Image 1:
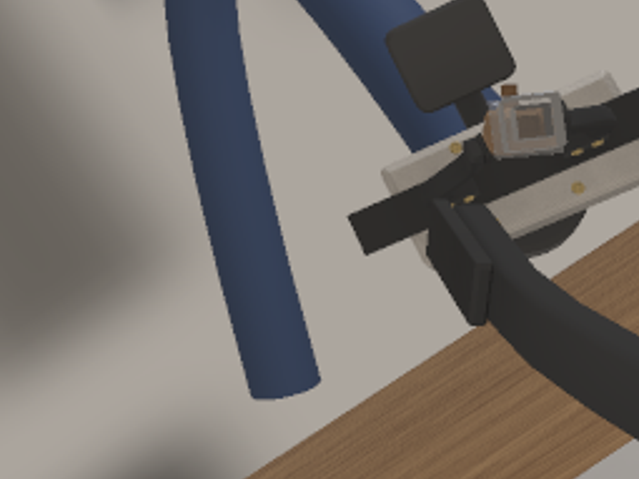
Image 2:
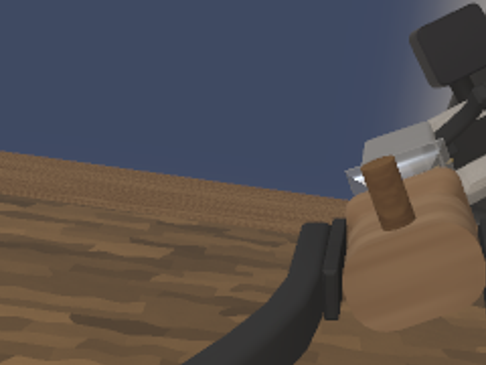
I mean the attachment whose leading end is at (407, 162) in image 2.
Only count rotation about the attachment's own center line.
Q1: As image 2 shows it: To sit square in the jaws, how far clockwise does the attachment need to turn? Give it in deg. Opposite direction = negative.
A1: 19

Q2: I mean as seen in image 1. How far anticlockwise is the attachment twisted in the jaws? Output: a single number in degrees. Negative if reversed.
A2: -19

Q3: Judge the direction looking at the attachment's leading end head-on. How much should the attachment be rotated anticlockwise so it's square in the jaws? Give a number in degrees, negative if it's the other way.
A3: 19

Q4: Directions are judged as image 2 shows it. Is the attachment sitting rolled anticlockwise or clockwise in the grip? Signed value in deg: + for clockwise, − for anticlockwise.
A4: -19
